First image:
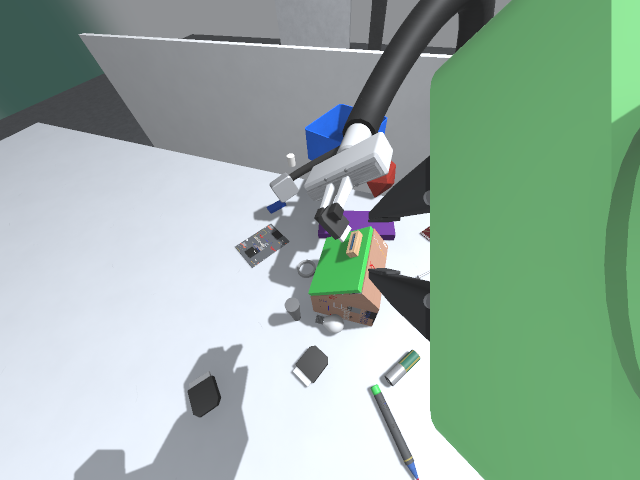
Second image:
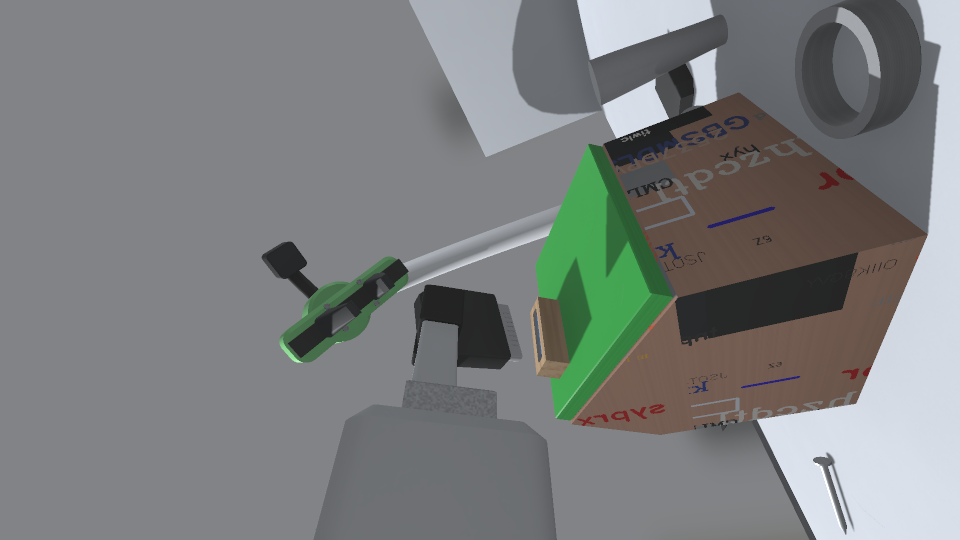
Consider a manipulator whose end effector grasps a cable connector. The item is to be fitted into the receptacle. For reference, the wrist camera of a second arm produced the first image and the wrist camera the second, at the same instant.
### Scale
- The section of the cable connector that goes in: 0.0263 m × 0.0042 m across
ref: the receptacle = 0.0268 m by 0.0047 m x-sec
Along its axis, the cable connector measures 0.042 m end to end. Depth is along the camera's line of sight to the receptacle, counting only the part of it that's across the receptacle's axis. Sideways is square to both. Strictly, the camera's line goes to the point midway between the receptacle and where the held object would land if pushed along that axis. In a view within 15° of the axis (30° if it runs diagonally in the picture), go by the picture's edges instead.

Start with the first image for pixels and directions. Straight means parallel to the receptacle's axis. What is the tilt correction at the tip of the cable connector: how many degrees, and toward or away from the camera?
18.3° away from the camera
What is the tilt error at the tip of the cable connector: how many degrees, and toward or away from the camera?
18.3° toward the camera
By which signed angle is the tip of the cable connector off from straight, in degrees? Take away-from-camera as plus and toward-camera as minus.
-18.3°
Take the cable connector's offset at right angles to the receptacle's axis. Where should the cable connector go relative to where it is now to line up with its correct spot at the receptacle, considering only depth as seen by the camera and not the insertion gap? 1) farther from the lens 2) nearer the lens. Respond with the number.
2
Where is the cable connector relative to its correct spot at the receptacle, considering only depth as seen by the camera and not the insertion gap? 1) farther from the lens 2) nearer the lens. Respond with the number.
1
